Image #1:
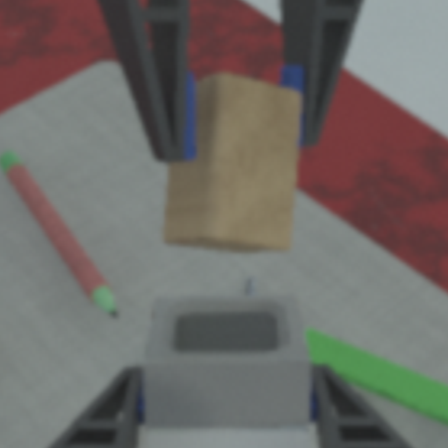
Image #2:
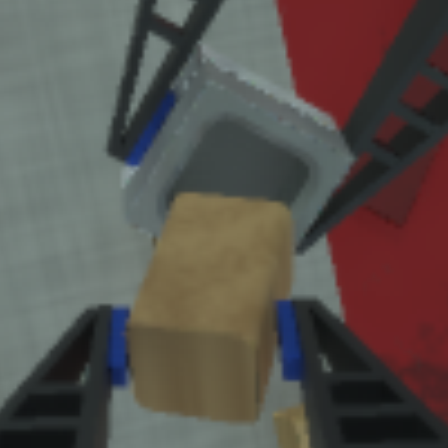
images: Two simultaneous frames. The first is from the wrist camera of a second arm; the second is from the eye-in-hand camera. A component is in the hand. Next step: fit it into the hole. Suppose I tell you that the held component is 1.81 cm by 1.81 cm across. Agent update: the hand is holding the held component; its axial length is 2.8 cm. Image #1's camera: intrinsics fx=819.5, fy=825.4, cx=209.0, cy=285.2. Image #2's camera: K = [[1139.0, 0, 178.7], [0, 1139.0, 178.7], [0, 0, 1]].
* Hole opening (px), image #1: [225, 324]
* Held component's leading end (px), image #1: [225, 247]
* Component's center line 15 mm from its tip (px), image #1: [231, 162]
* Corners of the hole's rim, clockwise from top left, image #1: [175, 304], [275, 302], [282, 347], [170, 348]
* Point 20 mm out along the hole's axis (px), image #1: [224, 217]
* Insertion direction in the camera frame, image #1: [0.02, 0.93, 0.37]
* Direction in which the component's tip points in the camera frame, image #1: [-0.07, 1.00, -0.04]
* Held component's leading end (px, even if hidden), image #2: [234, 240]
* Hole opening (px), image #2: [238, 191]
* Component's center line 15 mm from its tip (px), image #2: [212, 310]
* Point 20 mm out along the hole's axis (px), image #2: [250, 241]
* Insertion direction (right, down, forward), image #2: [-0.04, -0.36, 0.93]
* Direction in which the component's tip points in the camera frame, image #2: [0.24, -0.62, 0.75]
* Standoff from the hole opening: 14 mm
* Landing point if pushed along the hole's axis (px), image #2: [227, 206]
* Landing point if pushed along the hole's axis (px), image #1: [226, 316]
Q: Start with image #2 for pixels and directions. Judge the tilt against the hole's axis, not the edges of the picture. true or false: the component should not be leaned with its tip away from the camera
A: false
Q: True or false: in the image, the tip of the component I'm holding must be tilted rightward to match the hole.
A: False
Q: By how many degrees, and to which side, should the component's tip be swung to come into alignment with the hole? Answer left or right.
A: 20 degrees, left
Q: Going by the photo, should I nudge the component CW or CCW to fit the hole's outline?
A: Nudge it 33° CW.
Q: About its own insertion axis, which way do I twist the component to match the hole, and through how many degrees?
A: Clockwise, through 33 degrees.
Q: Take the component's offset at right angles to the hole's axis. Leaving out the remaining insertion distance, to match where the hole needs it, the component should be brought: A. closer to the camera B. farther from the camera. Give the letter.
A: A
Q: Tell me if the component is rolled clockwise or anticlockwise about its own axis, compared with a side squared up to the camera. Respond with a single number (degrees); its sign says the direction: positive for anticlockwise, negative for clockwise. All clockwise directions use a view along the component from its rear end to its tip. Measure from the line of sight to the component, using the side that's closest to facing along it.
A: 15
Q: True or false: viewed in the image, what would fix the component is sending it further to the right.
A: True
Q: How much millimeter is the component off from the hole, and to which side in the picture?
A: 2 mm to the left
